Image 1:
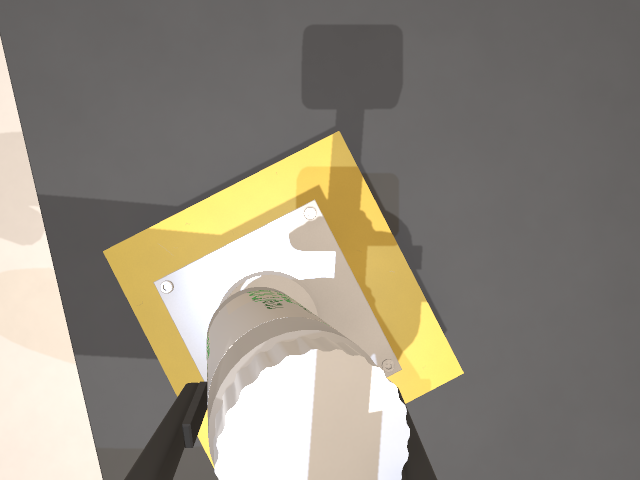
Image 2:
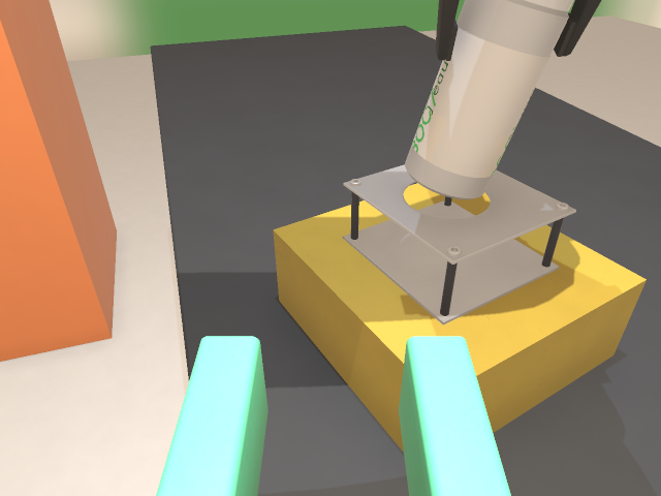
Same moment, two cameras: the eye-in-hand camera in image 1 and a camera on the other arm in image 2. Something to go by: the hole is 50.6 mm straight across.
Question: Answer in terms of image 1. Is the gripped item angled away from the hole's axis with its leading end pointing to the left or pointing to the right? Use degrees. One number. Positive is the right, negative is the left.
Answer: -15

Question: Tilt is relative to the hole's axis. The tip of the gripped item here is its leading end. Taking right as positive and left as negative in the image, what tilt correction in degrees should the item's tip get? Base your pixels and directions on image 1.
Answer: 15°

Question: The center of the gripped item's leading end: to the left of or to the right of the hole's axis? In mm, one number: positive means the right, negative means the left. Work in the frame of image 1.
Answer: -4.0

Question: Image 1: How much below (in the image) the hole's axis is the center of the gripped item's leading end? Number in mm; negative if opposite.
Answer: 3.1

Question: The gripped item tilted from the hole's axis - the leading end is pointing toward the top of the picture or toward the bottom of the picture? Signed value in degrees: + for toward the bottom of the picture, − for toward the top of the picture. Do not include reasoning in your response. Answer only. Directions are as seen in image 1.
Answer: -1
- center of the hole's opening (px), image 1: (269, 324)
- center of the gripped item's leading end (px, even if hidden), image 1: (257, 335)
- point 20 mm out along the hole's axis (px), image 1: (264, 332)
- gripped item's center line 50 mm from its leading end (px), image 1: (274, 367)
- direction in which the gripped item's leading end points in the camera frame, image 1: [-0.27, -0.01, 0.96]
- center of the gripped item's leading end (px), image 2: (443, 179)
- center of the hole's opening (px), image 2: (446, 195)
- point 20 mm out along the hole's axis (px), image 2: (450, 164)
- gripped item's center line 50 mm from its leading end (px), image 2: (479, 95)
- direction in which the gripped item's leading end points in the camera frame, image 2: [-0.25, 0.80, 0.55]
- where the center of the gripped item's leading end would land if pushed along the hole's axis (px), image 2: (441, 197)
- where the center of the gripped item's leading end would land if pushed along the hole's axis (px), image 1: (261, 330)

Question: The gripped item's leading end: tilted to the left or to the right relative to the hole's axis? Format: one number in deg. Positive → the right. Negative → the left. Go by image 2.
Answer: -14

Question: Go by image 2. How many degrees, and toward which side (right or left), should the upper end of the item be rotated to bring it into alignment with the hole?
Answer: 14° to the left
